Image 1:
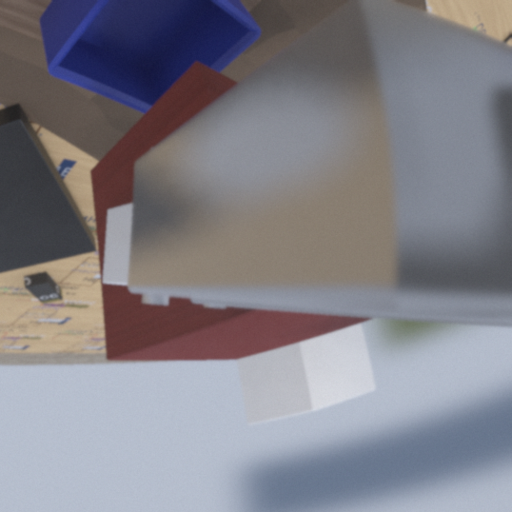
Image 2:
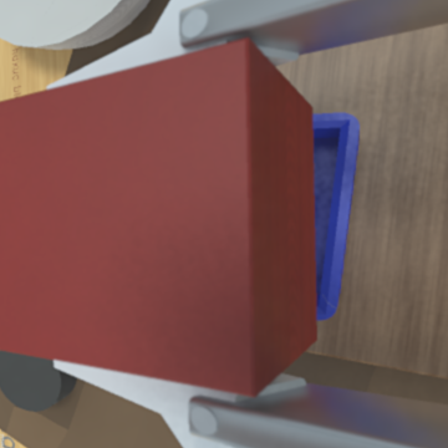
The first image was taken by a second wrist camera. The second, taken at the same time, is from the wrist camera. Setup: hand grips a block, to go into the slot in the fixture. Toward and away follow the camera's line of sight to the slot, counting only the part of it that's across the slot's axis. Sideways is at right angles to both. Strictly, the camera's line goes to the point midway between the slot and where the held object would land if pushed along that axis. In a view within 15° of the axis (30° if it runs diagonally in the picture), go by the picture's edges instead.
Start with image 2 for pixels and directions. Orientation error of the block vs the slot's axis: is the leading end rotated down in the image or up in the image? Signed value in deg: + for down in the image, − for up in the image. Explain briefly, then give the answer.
Leading end at (183, 226)
50 mm back along its center line: (106, 224)
If it were straight, that would be at (123, 231)
The difference has a component of 7.5 px up in the image
At about 4.71 px/mm, that's 7.5 / 4.71 = 1.6 mm
Its rear end leans asin(1.6 / 50) = 2° that way, so its leading end points down in the image
=> 2
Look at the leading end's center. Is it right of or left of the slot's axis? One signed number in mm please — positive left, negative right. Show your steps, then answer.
Leading end at (183, 226), slot at (220, 213)
Gap along the axis ≈ 49.8 mm
Pushed straight in, it lands at (219, 223)
Its miss has a component of 0.8 px left
Scale that way ≈ 3.4 px/mm
Offset = 0.8 / 3.4 = 0.2 mm
=> 0.2
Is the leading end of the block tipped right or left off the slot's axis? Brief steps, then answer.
Leading end at (183, 226)
50 mm back along its center line: (106, 224)
If it were straight, that would be at (123, 231)
The difference has a component of 17.4 px left
At about 4.96 px/mm, that's 17.4 / 4.96 = 3.5 mm
Its rear end leans asin(3.5 / 50) = 4° that way, so its leading end points right
=> right
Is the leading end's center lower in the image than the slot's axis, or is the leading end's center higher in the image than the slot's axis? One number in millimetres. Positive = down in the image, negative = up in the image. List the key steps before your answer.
Leading end at (183, 226), slot at (220, 213)
Gap along the axis ≈ 49.8 mm
Pushed straight in, it lands at (219, 223)
Its miss has a component of 10.3 px down in the image
Scale that way ≈ 2.83 px/mm
Offset = 10.3 / 2.83 = 3.6 mm
=> 3.6
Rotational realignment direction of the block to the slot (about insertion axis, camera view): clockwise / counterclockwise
clockwise
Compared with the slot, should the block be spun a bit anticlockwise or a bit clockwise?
clockwise
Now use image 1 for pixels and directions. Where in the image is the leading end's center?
(205, 146)
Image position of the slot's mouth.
(158, 47)
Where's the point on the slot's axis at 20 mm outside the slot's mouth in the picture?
(172, 80)
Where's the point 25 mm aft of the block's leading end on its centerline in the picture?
(222, 214)
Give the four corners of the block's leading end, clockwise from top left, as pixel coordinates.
(195, 59), (315, 128), (208, 202), (90, 169)
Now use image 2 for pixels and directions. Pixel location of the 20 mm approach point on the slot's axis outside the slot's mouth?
(208, 213)
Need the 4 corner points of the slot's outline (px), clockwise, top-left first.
(140, 135), (340, 126), (318, 307), (127, 280)
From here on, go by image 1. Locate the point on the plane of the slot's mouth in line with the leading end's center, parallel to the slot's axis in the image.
(164, 51)
